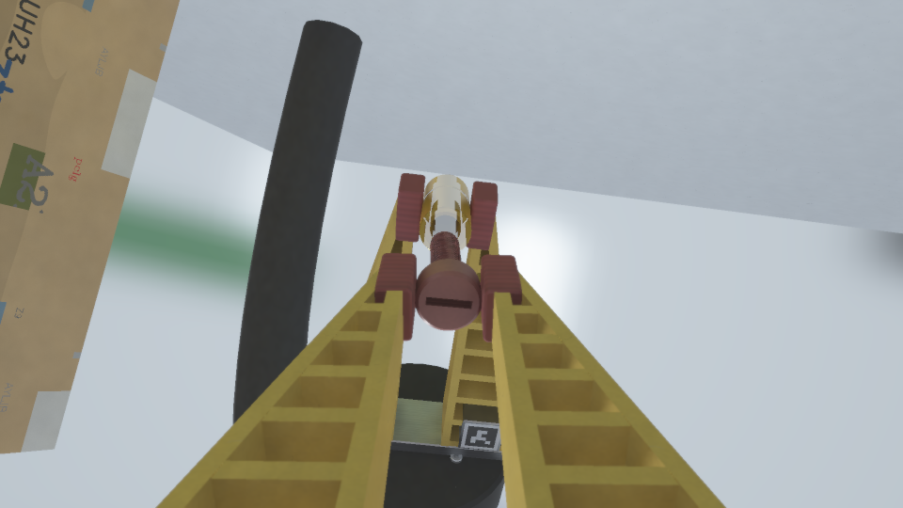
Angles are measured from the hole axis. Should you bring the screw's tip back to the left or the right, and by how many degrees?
The right, 2°

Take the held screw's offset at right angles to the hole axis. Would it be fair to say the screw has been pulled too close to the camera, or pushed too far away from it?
pulled
